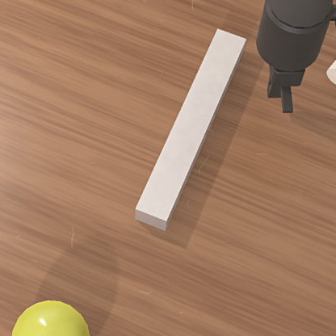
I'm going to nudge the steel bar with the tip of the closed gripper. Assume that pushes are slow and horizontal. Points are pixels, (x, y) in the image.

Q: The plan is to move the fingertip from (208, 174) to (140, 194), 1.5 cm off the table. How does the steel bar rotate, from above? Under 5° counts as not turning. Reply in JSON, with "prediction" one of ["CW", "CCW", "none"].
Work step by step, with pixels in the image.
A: In the image, it goes mostly left.
The center of mass is at (192, 126).
The push's line passes below the center of mass.
Pushing left, below the center of mass, turns it clockwise.
Answer: {"prediction": "CW"}
